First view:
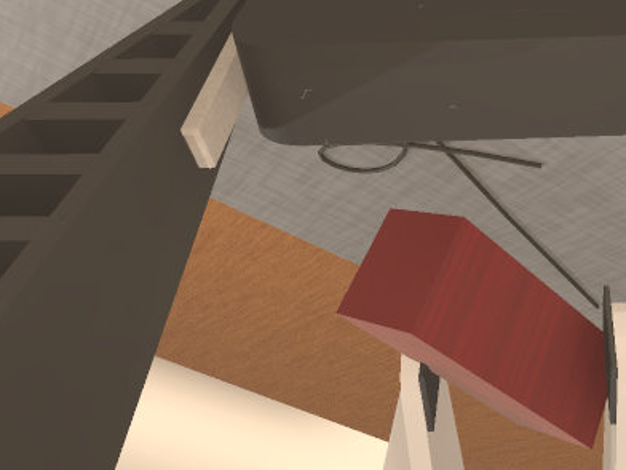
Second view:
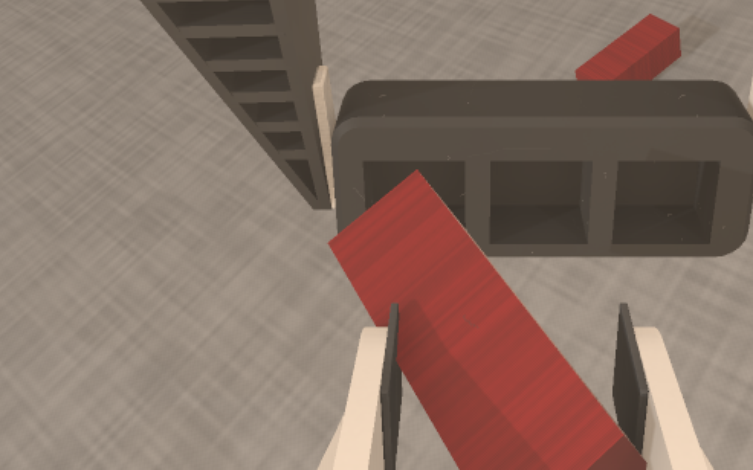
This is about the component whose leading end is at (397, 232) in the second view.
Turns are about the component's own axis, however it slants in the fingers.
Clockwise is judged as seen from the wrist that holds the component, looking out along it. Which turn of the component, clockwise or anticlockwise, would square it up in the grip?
Clockwise

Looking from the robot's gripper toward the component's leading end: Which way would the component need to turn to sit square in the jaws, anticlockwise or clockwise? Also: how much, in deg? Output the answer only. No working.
Clockwise, 26 deg

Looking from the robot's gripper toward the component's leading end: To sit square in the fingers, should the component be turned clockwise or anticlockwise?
Clockwise

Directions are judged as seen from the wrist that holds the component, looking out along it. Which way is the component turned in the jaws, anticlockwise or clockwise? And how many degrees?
Anticlockwise, 26 deg

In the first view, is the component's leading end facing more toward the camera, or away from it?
Toward
